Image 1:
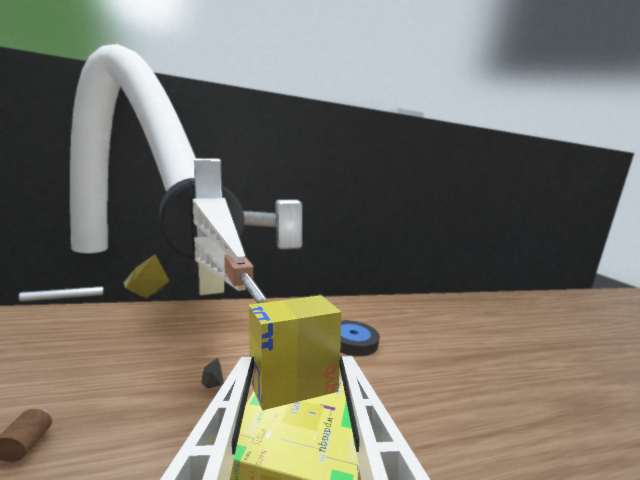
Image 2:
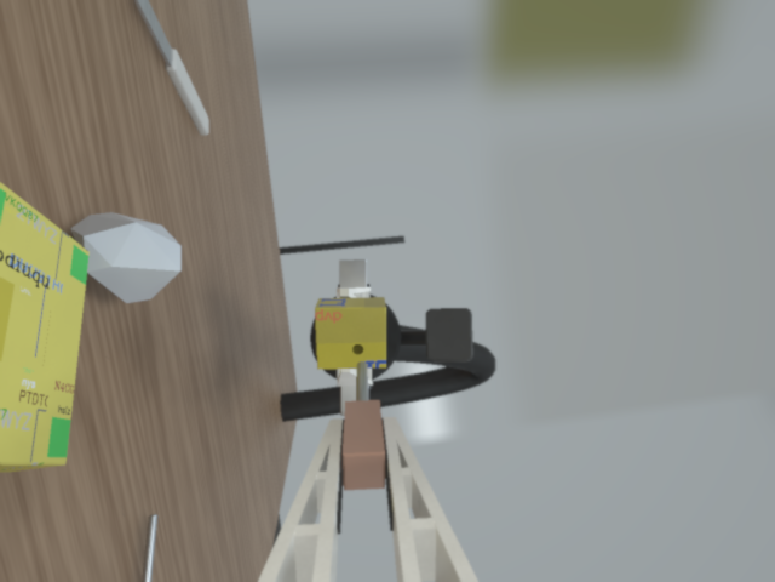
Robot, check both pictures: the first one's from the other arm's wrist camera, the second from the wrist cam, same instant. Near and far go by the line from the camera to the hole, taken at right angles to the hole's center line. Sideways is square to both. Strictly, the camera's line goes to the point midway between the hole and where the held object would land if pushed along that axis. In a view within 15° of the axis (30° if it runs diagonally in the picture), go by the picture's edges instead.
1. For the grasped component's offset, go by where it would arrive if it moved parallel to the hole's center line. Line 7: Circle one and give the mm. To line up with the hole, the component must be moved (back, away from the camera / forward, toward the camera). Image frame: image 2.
Back, away from the camera, 2.9 mm

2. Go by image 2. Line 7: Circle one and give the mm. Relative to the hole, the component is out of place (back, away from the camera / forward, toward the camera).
Forward, toward the camera, 2.9 mm

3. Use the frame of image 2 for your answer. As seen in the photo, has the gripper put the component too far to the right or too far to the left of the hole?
It has put it too far to the right.

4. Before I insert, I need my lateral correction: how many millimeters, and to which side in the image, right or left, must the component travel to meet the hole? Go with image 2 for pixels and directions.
1.9 mm, left
